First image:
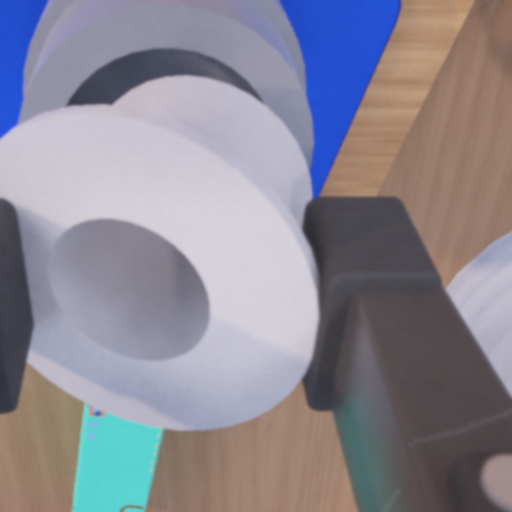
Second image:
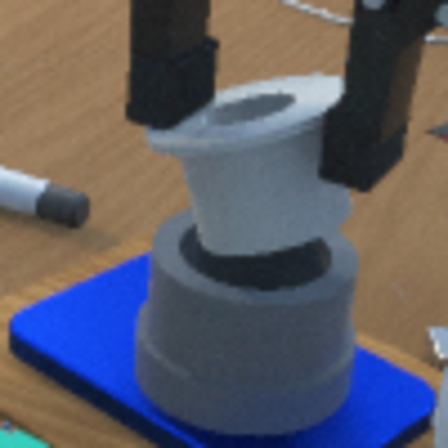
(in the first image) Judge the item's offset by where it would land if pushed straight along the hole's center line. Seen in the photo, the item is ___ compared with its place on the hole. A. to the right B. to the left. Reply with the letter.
A
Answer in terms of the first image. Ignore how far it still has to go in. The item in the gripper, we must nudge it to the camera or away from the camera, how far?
To the camera, 1.0 mm.
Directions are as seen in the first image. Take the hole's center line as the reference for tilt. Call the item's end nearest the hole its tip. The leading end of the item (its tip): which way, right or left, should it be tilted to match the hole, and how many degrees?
Left, 21°
